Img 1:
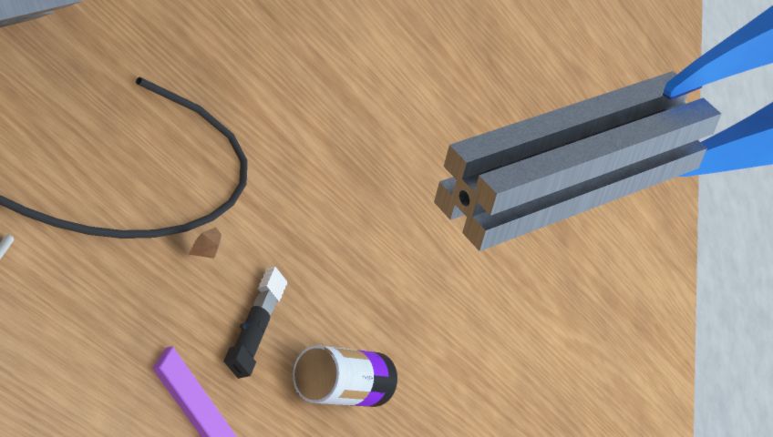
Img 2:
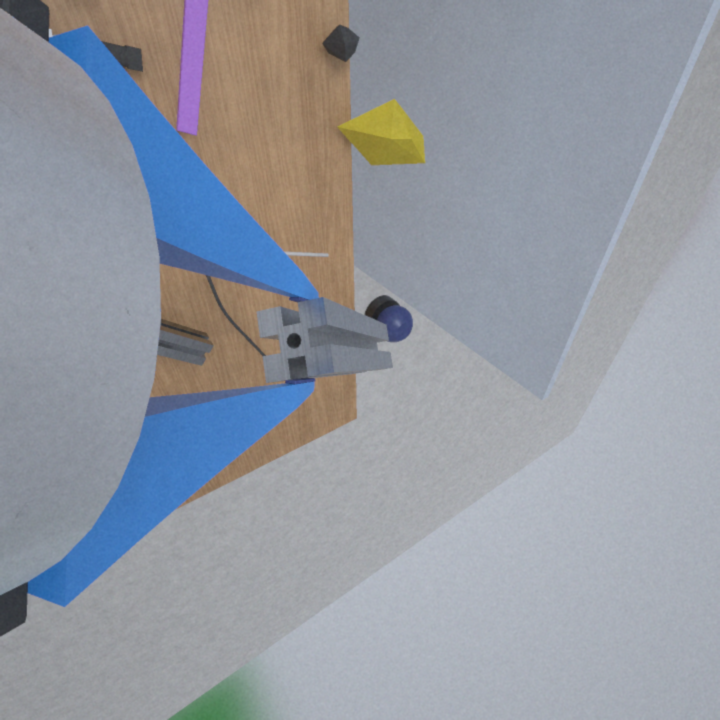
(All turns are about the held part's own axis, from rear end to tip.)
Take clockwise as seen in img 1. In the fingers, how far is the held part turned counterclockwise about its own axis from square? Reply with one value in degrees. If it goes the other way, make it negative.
-12
